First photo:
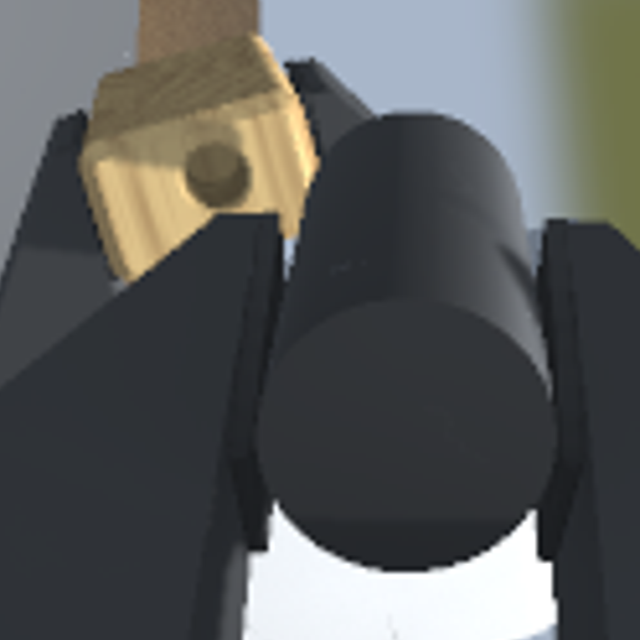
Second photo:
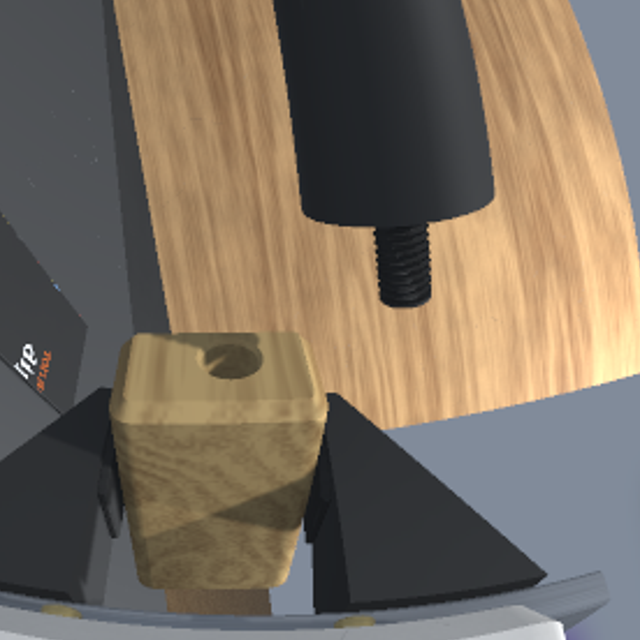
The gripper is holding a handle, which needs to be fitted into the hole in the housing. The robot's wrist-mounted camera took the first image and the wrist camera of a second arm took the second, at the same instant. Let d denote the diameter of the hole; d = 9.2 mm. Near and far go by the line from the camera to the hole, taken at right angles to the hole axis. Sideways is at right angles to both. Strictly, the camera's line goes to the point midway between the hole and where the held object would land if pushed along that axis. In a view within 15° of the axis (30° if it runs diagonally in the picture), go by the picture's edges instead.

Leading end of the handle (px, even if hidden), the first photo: (413, 197)
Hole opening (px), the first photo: (216, 178)
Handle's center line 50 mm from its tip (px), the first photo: (410, 300)
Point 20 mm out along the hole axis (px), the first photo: (224, 221)
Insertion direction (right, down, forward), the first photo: [-0.15, -0.13, 0.98]
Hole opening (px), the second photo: (229, 357)
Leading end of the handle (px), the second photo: (405, 297)
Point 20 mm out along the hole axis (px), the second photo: (232, 244)
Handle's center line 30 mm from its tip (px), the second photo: (381, 81)
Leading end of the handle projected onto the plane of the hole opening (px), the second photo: (386, 376)
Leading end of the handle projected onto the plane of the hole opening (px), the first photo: (391, 168)
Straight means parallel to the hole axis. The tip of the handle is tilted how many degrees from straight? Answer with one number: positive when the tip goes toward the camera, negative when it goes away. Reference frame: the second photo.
+6°
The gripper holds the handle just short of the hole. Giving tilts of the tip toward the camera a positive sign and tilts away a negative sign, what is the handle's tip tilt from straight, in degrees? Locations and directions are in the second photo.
+6°
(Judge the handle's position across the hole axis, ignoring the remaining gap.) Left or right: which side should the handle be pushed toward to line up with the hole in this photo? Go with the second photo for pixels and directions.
left
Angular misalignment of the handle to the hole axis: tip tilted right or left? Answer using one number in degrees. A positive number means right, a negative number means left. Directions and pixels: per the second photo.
13
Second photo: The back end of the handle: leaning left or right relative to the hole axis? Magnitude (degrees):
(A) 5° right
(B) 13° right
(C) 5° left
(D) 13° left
D
